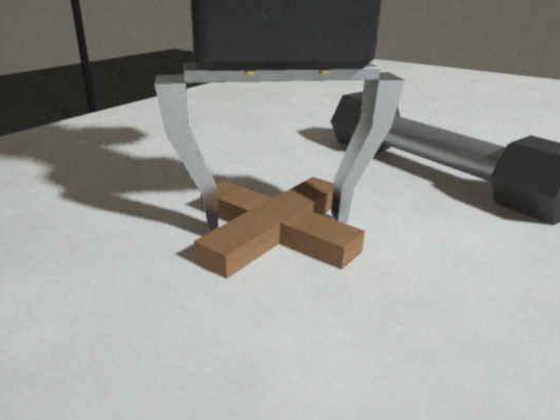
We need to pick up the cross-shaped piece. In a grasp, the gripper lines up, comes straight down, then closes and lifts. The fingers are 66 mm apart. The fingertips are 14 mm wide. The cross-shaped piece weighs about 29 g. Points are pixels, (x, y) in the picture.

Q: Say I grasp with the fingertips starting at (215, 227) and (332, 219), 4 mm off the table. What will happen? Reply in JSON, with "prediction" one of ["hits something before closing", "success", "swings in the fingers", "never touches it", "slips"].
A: {"prediction": "success"}
